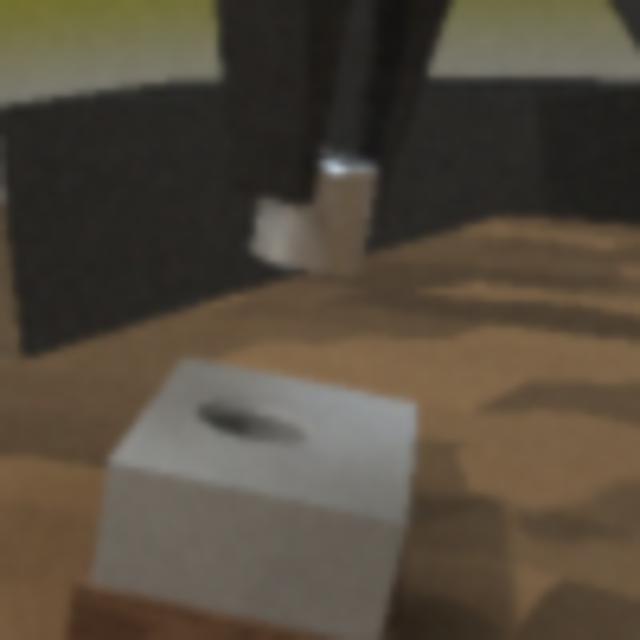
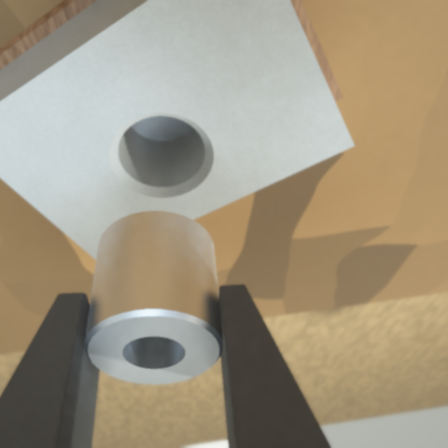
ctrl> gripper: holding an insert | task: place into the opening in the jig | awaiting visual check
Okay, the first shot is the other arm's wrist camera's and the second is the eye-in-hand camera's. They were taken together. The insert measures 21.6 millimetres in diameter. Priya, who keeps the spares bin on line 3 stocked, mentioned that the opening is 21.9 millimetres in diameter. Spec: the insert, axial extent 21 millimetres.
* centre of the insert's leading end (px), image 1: [306, 259]
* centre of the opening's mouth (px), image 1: [258, 421]
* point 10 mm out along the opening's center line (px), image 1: [265, 375]
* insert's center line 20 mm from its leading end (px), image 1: [322, 160]
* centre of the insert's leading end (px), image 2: [156, 253]
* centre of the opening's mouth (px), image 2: [161, 158]
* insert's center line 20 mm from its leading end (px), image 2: [154, 348]
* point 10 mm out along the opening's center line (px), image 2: [161, 184]
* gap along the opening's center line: 36 mm
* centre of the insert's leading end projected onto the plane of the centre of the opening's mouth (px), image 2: [158, 142]
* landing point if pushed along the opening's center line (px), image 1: [277, 428]

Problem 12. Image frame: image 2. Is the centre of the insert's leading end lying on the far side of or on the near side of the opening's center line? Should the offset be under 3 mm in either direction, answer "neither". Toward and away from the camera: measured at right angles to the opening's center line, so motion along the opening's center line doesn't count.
near side

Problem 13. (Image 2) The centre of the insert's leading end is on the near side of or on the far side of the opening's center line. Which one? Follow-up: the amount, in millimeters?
near side, 5 mm

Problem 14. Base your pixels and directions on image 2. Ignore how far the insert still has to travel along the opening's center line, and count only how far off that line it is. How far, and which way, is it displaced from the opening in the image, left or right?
1 mm left
